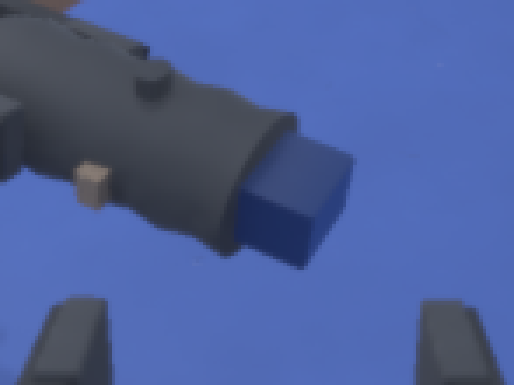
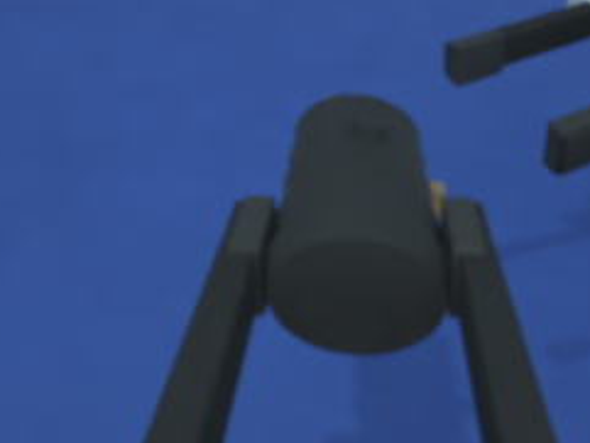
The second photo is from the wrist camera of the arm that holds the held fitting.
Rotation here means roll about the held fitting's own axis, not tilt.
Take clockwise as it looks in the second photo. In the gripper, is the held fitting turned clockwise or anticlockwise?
Clockwise
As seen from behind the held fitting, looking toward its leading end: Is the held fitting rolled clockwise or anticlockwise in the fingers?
Clockwise
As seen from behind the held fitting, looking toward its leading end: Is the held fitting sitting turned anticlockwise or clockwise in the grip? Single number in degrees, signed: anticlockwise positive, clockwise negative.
-10
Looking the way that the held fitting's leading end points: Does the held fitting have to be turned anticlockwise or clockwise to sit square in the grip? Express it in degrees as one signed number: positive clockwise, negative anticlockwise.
-10
